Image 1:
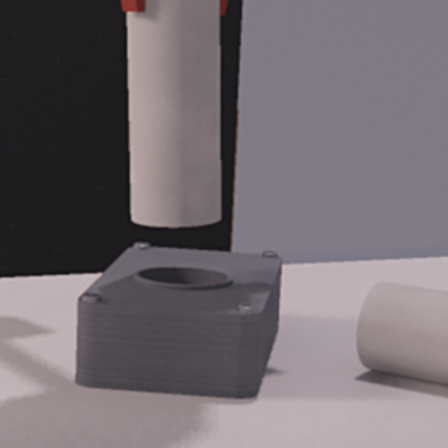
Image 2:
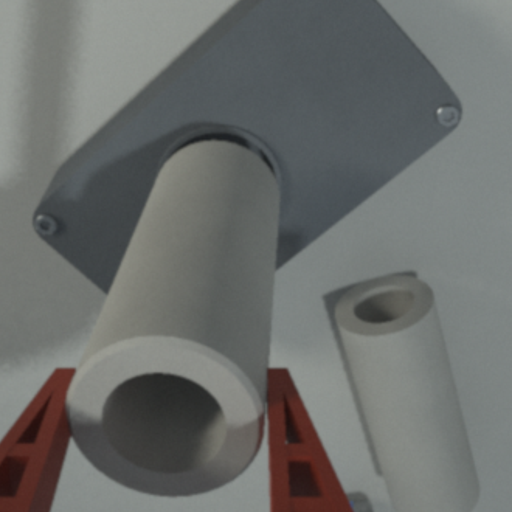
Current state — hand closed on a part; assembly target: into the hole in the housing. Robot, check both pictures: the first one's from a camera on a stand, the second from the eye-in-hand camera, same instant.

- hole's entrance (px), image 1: (183, 275)
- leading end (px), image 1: (176, 218)
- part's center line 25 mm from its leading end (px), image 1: (175, 153)
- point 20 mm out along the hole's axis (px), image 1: (185, 224)
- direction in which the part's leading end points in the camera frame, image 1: [0.01, 0.97, 0.25]
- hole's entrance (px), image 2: (219, 186)
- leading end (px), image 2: (216, 199)
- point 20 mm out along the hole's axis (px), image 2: (216, 217)
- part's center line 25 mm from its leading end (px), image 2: (206, 243)
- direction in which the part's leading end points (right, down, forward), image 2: [0.06, -0.38, 0.92]
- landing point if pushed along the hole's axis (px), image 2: (219, 167)
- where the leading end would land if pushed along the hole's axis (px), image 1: (173, 272)
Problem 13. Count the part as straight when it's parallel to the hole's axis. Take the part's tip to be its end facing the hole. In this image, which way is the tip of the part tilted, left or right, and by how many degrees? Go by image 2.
Right, 3.7 degrees
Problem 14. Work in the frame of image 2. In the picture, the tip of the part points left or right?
right
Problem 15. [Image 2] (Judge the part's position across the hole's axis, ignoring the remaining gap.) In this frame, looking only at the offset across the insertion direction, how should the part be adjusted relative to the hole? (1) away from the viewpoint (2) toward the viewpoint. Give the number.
1
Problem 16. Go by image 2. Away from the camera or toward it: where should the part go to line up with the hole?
Away from it
